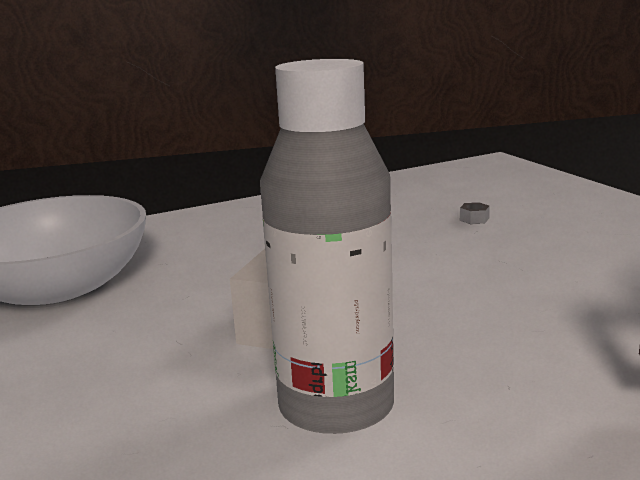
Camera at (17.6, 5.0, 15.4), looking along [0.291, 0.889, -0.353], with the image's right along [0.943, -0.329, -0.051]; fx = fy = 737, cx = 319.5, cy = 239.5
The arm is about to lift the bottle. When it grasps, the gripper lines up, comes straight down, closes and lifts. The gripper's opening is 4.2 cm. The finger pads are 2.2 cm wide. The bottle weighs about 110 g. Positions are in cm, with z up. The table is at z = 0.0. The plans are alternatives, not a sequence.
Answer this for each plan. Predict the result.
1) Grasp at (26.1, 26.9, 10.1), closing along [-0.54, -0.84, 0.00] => It's held firmly, and lifts cleanly.
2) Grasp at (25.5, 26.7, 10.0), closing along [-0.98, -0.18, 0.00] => It's held firmly, and lifts cleanly.
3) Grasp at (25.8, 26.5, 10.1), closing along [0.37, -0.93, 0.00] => A finger hits the bottle on the way in.
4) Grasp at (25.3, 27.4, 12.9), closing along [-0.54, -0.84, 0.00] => The fingers miss it, and close on air.
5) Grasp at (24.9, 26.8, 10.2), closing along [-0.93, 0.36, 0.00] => It's held firmly, and lifts cleanly.
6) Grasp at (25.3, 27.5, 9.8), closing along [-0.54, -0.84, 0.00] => It's held firmly, and lifts cleanly.
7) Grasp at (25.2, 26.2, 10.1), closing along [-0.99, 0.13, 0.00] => It's held firmly, and lifts cleanly.
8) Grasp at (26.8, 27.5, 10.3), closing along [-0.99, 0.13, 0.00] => A finger hits the bottle on the way in.
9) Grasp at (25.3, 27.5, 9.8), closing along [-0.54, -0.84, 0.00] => It's held firmly, and lifts cleanly.
